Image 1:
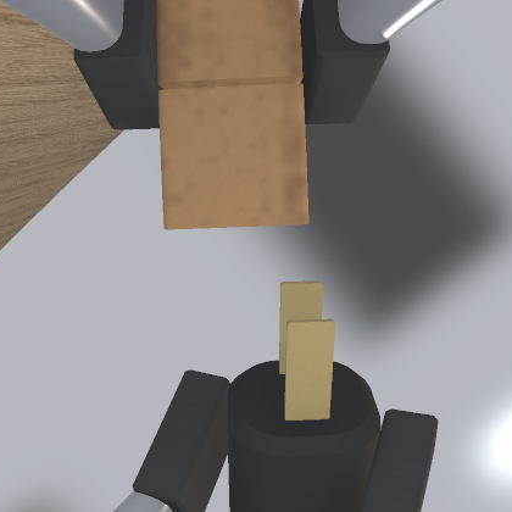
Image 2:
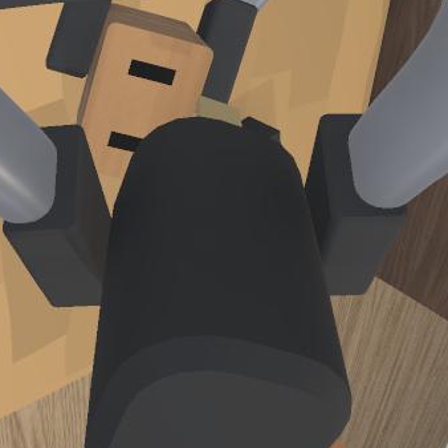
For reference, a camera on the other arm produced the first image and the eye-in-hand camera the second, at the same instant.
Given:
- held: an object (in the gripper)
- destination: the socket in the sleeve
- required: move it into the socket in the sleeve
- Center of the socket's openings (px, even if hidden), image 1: [239, 218]
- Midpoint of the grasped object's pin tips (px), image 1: [306, 300]
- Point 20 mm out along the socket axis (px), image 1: [245, 357]
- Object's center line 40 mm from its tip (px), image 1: [297, 508]
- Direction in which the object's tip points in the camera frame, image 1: [0.00, -0.97, -0.26]
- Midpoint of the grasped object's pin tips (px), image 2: [202, 139]
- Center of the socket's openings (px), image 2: [141, 108]
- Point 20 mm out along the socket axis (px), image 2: [149, 143]
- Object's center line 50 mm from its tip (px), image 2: [212, 393]
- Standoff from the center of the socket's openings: 11.9 mm
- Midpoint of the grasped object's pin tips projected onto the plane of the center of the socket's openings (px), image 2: [192, 119]
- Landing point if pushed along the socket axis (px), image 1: [303, 216]
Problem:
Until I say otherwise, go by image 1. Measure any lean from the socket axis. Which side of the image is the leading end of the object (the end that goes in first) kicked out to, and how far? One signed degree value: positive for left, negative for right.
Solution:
-3°
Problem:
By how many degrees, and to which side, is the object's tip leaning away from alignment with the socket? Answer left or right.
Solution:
3 degrees, right
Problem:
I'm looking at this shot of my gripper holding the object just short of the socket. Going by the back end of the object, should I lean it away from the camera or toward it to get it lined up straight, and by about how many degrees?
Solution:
Toward the camera, 14°
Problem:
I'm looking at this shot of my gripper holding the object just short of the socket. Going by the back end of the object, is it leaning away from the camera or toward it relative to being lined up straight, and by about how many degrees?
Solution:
Away from the camera, 14°
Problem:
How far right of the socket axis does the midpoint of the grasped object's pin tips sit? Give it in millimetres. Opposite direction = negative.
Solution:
8.8
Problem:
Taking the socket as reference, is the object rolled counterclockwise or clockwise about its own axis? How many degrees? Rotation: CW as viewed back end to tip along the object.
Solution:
Clockwise, 2 degrees
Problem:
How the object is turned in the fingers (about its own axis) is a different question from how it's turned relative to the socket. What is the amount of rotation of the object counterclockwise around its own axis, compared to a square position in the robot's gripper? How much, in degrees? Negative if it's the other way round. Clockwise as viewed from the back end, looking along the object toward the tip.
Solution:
-23
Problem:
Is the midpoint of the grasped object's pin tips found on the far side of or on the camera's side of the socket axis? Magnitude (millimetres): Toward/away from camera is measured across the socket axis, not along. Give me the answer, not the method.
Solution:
Camera's side, 0.3 mm
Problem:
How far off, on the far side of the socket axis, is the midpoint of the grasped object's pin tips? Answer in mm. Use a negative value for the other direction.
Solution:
-0.3
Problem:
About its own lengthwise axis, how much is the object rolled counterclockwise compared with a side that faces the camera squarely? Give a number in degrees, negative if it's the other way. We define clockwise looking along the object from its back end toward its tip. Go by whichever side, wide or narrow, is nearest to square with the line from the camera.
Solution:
-7
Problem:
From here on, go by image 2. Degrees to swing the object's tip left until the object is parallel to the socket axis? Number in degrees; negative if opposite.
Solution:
10
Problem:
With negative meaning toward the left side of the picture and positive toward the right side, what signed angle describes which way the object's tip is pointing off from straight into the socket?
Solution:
+10°
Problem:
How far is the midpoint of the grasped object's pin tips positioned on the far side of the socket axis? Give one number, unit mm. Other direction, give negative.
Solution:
4.9
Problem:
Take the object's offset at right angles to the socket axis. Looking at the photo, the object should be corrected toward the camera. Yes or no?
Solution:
Yes
